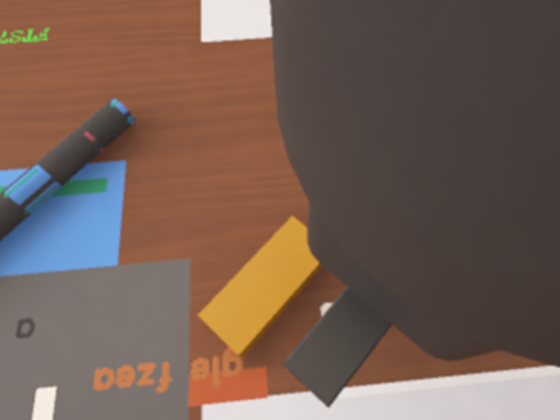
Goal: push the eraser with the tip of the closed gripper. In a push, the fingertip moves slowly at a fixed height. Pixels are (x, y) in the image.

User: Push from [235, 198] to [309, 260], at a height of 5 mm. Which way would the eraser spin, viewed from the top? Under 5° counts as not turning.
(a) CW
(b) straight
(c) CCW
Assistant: a
